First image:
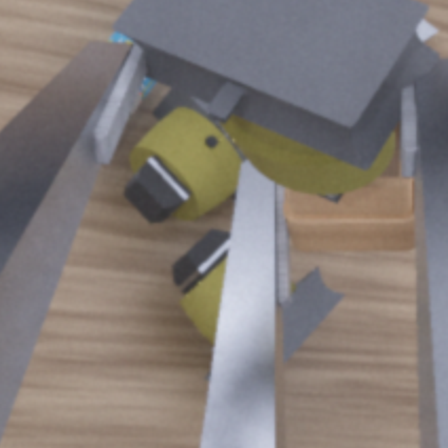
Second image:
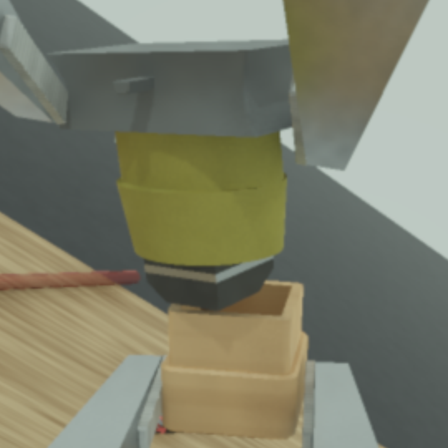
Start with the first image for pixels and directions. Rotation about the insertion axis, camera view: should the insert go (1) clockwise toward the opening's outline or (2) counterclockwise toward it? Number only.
2

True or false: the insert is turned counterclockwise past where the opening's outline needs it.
False

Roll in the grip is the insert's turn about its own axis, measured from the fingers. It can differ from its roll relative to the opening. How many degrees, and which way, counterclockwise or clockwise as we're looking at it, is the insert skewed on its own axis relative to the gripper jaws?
28.1 degrees clockwise

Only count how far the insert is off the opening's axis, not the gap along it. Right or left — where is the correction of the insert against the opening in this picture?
Right

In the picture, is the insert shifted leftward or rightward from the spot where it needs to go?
It's shifted leftward.

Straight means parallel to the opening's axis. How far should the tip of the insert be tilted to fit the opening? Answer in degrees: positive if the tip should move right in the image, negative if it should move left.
-6.0°

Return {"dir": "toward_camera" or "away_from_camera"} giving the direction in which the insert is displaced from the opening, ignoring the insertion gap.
{"dir": "toward_camera"}

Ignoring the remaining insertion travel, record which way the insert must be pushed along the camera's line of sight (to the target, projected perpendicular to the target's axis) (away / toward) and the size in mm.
Away, 6.2 mm

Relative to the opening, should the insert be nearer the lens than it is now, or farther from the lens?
Farther
